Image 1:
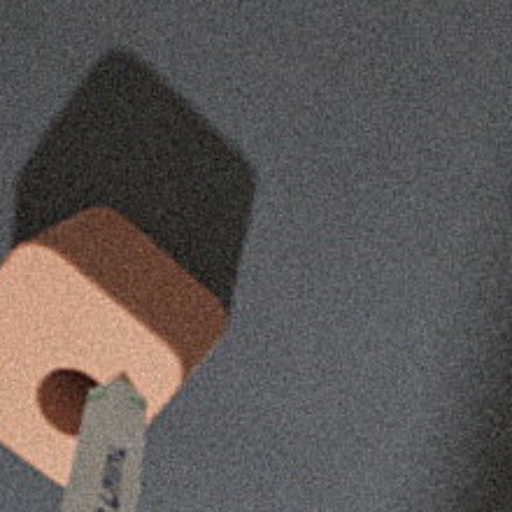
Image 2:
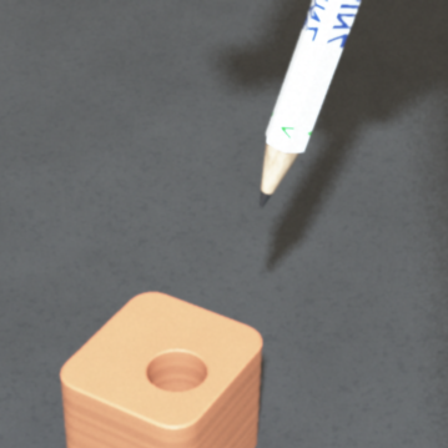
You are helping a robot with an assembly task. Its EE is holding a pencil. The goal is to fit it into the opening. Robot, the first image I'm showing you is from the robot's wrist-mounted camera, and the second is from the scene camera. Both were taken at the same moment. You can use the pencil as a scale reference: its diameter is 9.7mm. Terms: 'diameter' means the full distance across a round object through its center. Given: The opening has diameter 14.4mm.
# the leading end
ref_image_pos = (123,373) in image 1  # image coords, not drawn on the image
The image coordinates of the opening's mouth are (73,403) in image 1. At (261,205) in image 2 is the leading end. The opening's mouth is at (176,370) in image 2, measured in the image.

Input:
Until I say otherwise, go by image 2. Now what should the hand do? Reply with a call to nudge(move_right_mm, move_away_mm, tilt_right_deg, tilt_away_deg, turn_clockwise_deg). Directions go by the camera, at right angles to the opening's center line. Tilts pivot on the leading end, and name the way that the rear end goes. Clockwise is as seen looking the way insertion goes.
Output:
nudge(-18.9, -22.6, -16, -4, 0)
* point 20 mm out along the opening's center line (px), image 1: (31,441)
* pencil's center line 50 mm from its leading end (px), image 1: (103,496)
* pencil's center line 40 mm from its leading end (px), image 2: (319,48)
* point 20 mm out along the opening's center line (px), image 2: (176,303)
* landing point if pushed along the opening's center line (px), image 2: (256,311)
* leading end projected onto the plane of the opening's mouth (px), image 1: (179,320)

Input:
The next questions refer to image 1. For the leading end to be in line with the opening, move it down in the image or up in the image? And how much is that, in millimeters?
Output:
down, 16.6 mm

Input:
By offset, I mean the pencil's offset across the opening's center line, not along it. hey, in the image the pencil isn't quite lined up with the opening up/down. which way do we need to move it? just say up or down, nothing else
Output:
down
